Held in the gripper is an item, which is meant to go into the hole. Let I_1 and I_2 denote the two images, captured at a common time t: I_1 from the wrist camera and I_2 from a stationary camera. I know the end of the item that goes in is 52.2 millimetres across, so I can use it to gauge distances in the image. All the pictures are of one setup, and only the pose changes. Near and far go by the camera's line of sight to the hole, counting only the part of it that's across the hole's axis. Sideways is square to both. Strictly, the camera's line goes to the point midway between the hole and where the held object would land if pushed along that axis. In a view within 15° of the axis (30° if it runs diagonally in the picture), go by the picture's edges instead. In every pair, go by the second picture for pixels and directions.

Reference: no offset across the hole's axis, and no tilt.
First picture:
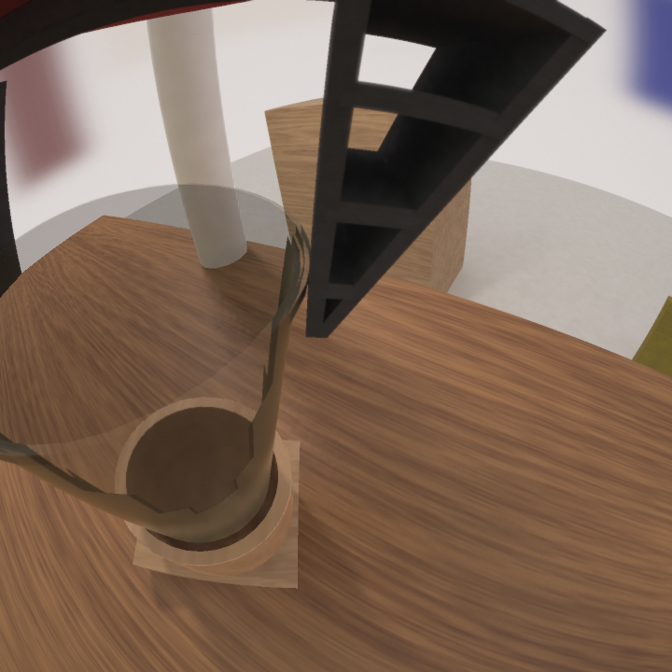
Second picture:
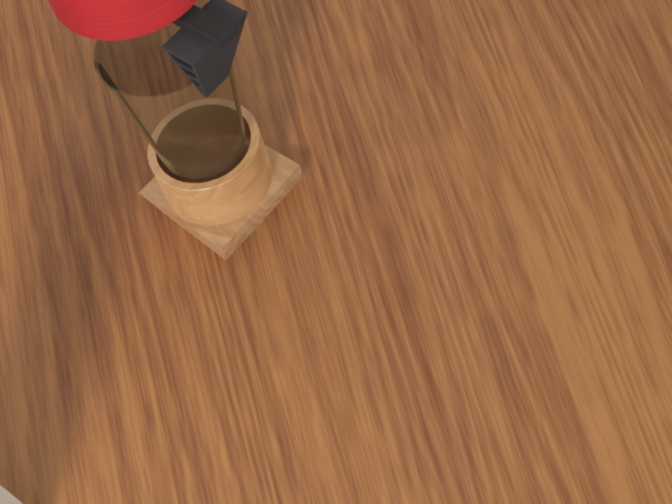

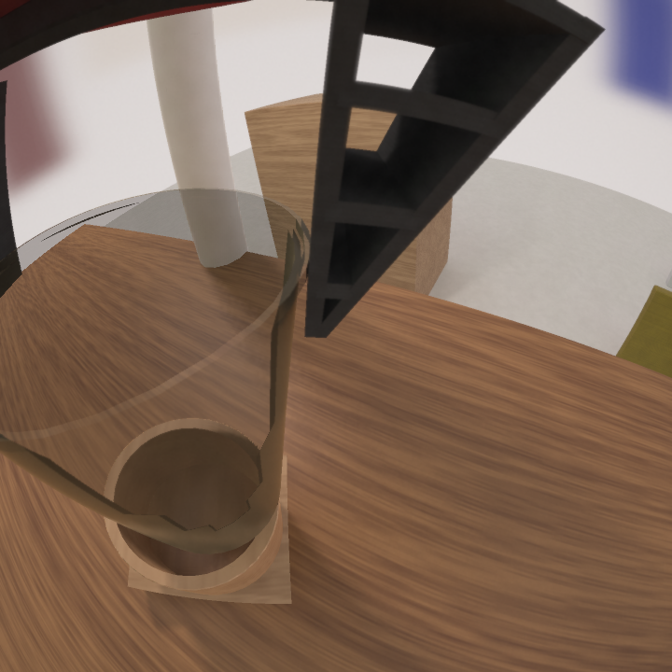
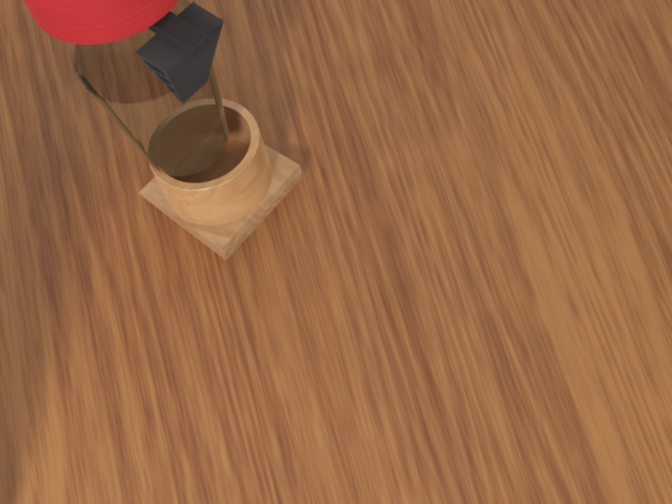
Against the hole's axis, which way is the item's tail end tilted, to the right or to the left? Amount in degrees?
left, 1.3°

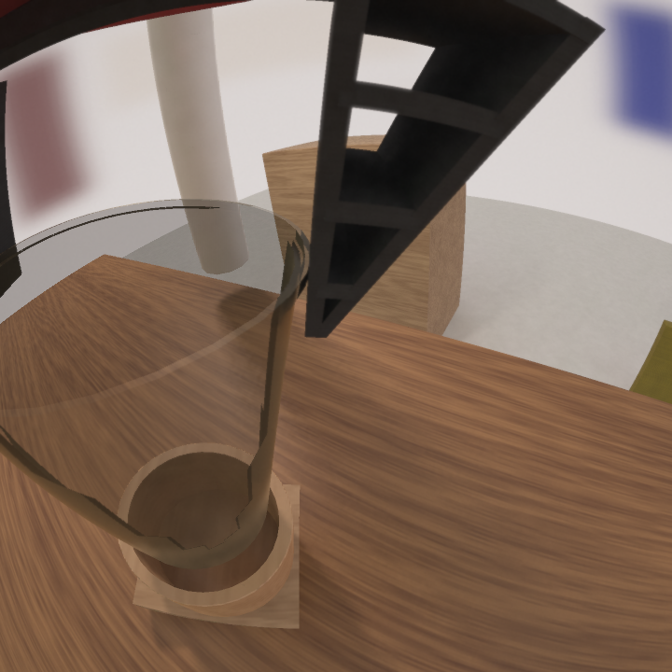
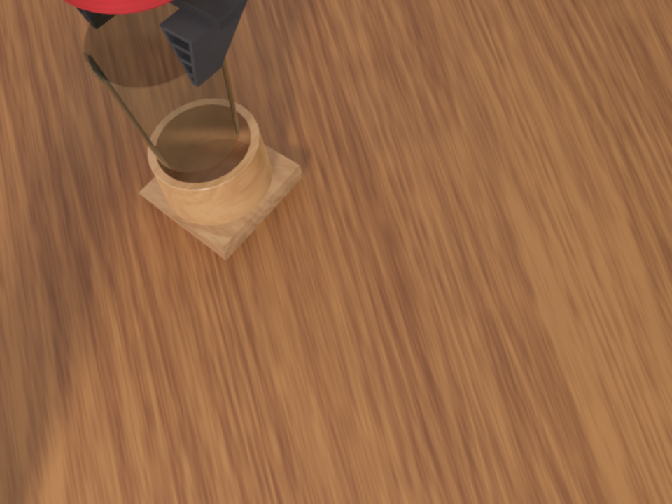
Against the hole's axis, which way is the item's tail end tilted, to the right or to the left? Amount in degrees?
left, 0.1°

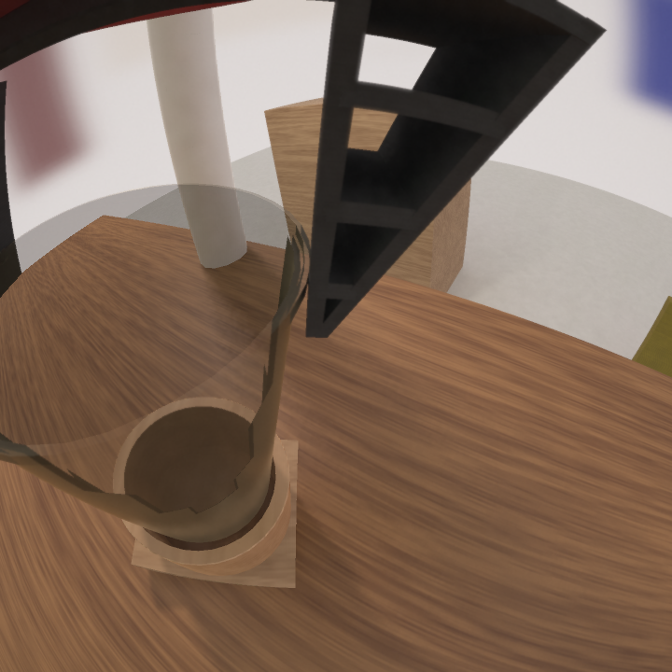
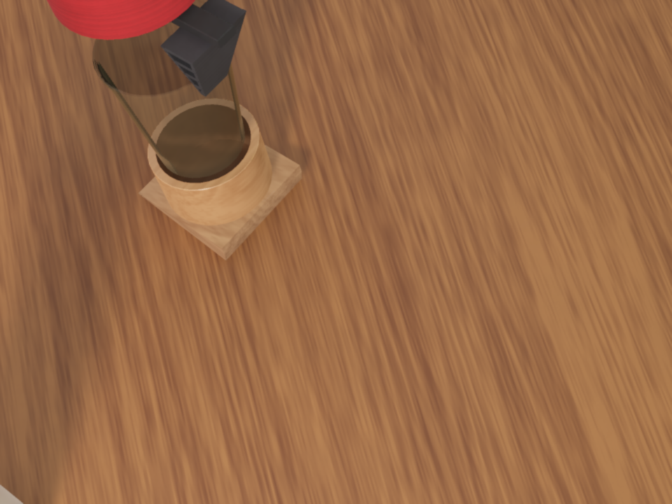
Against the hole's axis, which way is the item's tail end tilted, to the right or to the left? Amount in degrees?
0.0°

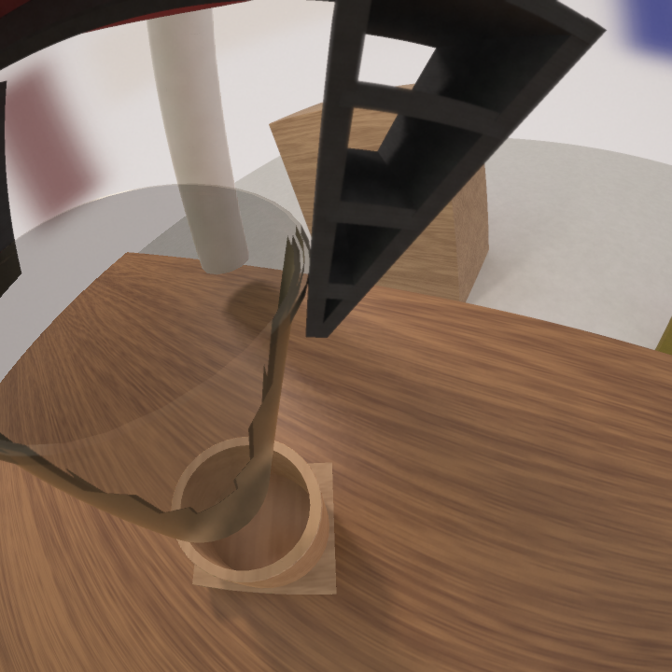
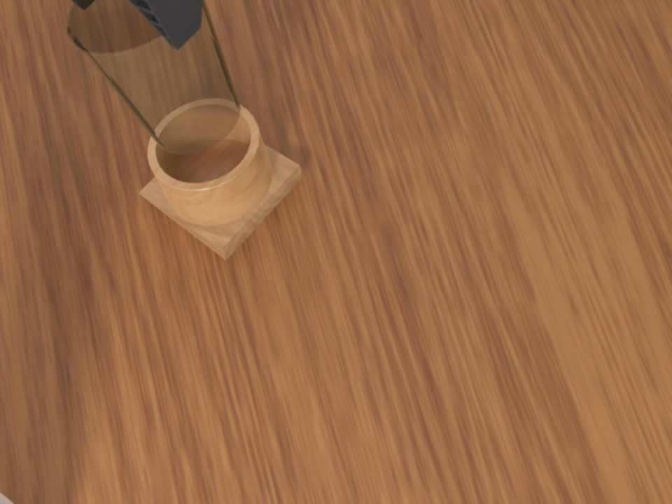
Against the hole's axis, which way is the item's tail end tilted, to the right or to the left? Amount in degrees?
left, 4.6°
